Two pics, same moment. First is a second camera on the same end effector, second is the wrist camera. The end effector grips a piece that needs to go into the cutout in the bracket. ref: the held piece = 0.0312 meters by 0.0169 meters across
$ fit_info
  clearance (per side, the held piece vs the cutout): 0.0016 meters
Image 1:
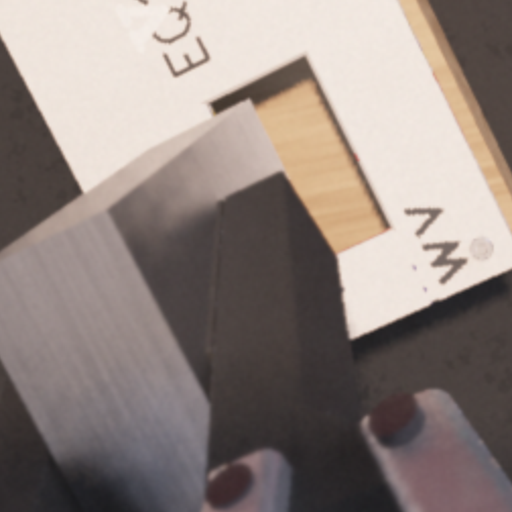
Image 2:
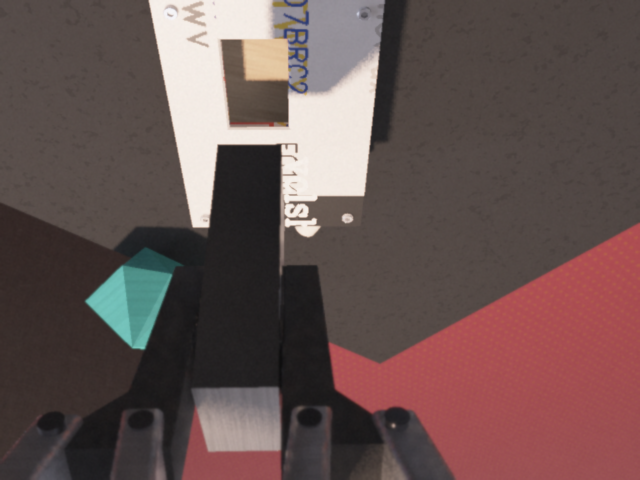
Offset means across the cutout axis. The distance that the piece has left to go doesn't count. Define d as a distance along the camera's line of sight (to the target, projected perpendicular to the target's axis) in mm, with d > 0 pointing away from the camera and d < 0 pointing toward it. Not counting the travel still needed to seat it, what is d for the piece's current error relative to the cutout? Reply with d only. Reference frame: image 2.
1.0
